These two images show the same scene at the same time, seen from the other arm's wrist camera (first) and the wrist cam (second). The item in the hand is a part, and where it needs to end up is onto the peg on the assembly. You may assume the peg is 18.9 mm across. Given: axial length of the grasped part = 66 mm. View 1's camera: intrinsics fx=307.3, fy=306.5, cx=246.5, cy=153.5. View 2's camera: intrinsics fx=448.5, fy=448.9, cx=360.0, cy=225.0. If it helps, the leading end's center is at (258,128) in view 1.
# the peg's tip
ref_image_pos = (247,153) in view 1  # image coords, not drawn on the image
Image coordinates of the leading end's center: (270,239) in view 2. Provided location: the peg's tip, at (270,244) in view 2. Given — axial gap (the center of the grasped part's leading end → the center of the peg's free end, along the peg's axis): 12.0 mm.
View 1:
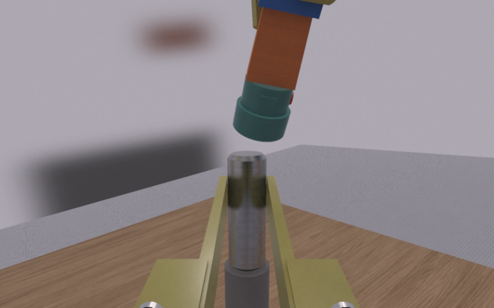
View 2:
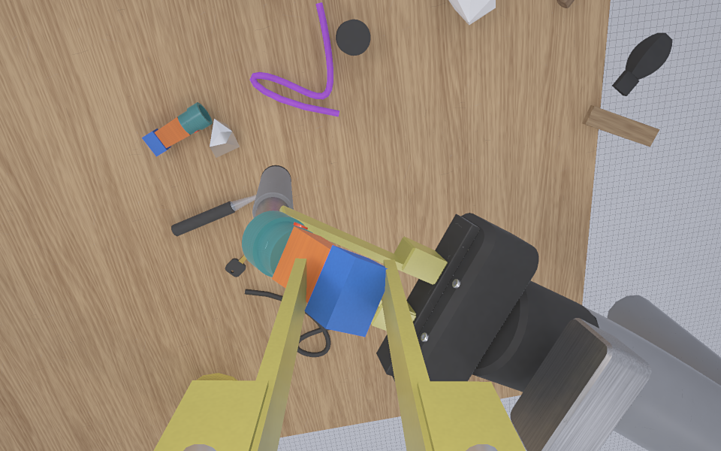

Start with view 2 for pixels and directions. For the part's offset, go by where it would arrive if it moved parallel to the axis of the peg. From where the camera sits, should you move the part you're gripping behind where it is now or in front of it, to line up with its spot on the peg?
Behind
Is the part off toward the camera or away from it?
toward
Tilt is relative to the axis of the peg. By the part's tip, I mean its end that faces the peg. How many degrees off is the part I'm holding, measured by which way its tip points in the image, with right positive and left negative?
-25.4°
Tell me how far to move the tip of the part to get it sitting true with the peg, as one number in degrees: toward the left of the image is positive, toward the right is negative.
-25.4°
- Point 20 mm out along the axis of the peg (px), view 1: (247,111)
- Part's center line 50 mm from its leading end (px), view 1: (285,18)
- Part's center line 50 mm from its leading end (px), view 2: (332,280)
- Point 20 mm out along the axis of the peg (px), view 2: (268,259)
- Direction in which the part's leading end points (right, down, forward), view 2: [-0.57, -0.25, 0.78]
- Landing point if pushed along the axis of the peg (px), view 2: (271,231)
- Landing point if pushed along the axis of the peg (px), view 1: (258,152)
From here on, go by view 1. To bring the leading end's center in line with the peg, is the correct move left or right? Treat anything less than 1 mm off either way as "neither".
Left
